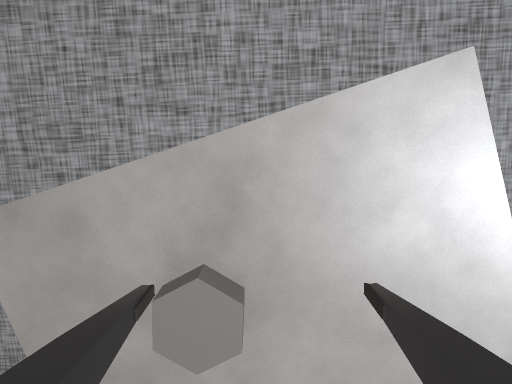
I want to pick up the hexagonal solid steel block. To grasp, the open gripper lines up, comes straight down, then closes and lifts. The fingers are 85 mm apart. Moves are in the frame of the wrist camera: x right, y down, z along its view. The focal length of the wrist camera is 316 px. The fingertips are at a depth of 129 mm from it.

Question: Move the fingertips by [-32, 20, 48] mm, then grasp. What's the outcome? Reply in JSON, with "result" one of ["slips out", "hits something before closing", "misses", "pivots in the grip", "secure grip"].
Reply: {"result": "secure grip"}
